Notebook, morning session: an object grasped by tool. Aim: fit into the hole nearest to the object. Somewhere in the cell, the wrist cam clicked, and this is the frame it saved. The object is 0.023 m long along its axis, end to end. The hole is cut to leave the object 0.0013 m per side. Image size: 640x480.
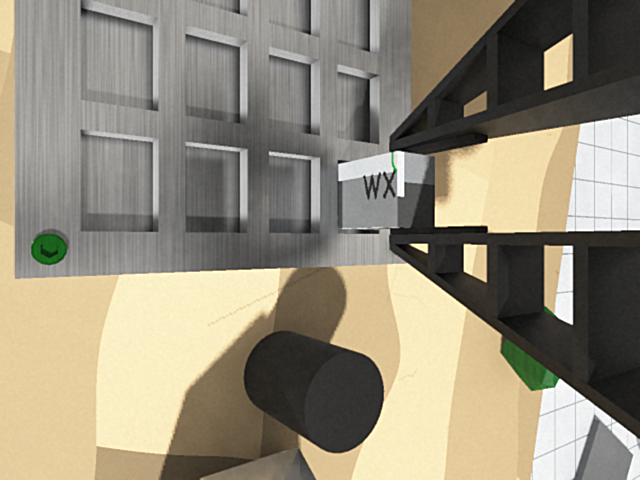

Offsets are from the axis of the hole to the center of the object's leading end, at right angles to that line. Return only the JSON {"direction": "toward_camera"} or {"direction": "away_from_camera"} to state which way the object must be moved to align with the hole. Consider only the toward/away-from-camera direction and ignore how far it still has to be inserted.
{"direction": "away_from_camera"}
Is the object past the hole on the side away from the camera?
No
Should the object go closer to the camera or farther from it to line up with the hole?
Farther
